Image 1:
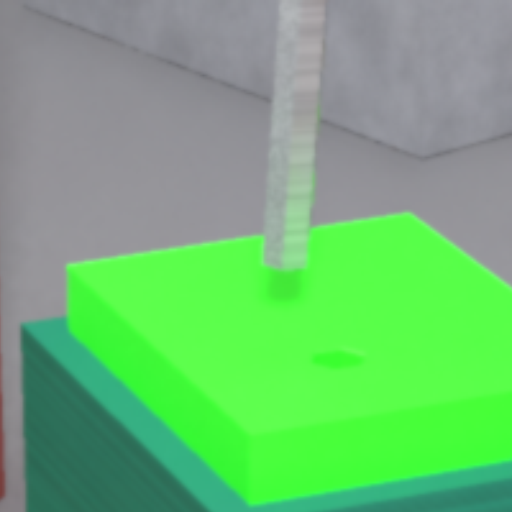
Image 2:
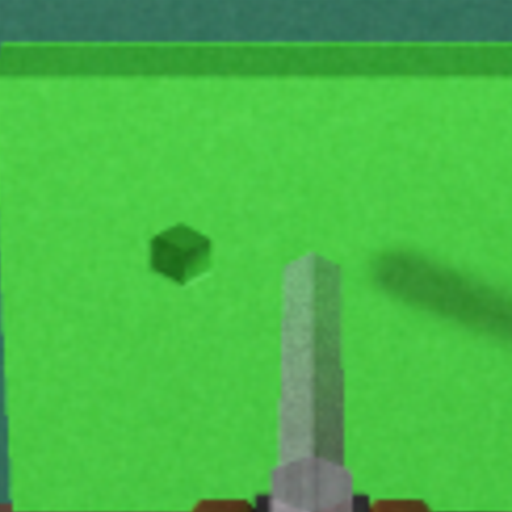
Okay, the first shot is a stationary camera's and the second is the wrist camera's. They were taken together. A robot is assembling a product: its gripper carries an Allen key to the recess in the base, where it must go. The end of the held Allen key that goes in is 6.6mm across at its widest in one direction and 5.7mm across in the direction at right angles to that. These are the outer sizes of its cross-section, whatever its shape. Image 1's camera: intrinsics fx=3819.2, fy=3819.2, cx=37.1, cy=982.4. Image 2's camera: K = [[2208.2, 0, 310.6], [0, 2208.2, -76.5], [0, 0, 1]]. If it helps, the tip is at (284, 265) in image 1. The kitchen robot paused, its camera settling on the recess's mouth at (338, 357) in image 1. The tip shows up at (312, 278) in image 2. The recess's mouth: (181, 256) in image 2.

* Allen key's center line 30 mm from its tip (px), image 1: (301, 33)
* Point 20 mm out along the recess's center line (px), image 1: (340, 205)
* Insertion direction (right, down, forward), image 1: [0.03, 0.86, 0.51]
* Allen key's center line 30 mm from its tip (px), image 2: (311, 462)
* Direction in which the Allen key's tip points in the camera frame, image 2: [0.00, -0.38, 0.92]
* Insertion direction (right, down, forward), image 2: [0.00, -0.32, 0.95]
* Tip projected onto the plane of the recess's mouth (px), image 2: (312, 241)
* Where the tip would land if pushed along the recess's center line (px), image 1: (284, 324)
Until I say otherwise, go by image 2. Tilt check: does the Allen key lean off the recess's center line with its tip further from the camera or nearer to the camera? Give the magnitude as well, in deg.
Nearer, 3.9°
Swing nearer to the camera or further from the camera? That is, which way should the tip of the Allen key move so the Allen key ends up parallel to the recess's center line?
Further
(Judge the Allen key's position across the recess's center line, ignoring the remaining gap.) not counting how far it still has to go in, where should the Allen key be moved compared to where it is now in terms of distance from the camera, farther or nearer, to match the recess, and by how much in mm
farther, 2.5 mm
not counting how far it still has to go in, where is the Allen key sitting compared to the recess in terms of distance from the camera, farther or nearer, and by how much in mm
nearer, 2.5 mm
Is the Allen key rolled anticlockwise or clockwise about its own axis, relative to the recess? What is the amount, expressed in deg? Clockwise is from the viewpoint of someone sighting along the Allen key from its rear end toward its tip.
0.0°
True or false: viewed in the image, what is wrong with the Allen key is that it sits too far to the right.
True
